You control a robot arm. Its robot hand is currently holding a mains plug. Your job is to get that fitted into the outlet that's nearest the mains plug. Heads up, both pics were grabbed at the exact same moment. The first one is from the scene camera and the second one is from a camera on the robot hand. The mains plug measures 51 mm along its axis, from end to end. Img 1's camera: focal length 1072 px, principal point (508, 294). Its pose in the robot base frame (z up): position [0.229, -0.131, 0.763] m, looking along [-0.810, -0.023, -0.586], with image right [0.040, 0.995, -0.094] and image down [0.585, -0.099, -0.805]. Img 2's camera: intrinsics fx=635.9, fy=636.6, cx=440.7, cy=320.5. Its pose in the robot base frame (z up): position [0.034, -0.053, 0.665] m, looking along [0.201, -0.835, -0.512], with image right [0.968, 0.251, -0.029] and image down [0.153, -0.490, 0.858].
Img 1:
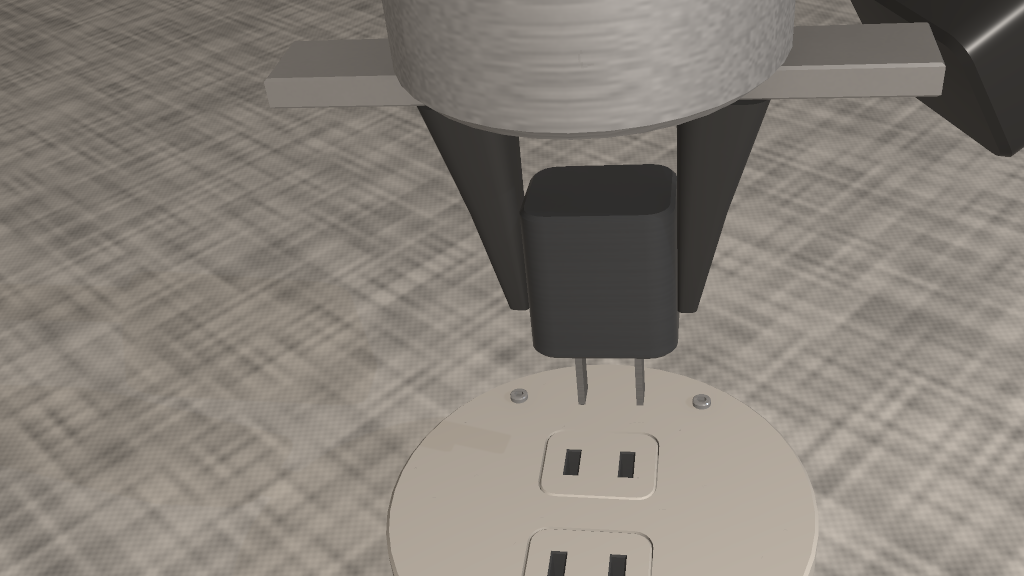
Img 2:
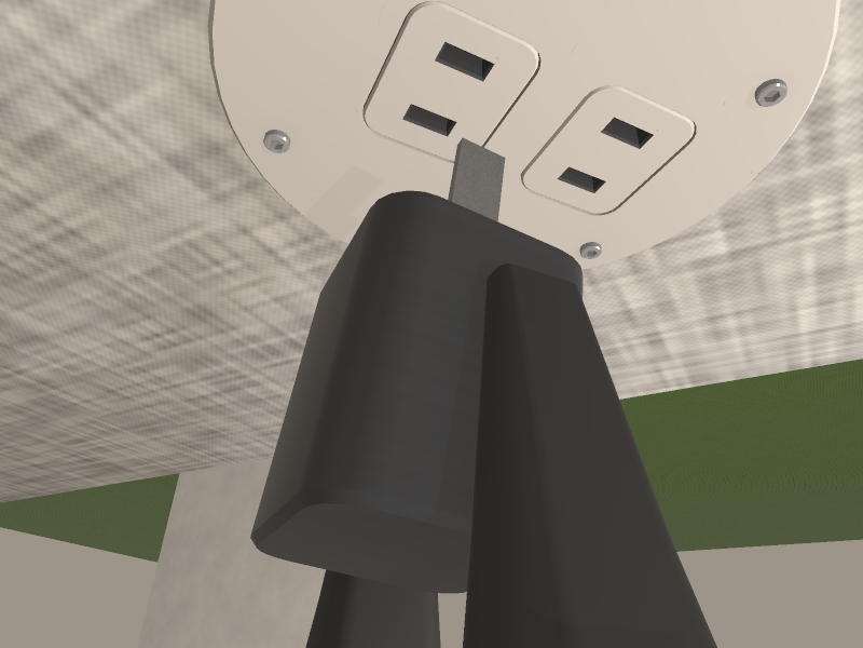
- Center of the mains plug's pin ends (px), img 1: (612, 397)
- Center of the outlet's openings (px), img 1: (599, 463)
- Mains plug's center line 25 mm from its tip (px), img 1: (606, 300)
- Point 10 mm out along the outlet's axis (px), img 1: (597, 432)
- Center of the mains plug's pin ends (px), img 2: (459, 179)
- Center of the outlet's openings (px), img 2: (446, 92)
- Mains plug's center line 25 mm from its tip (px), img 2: (434, 332)
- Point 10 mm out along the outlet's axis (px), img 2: (444, 137)
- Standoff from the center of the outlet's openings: 21.3 mm
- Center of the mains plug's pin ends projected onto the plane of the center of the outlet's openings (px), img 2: (461, 76)
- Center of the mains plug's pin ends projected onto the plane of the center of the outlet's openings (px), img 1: (615, 466)

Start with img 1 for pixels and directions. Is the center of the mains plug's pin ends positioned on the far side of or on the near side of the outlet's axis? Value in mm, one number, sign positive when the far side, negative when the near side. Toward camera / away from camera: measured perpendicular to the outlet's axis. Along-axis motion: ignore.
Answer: -1.2

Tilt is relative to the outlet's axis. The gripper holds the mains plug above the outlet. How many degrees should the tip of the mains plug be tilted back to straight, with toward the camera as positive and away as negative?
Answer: -6°

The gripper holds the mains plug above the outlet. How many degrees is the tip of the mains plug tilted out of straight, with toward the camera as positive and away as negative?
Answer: +6°

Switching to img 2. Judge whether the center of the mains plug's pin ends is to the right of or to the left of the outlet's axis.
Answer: Right
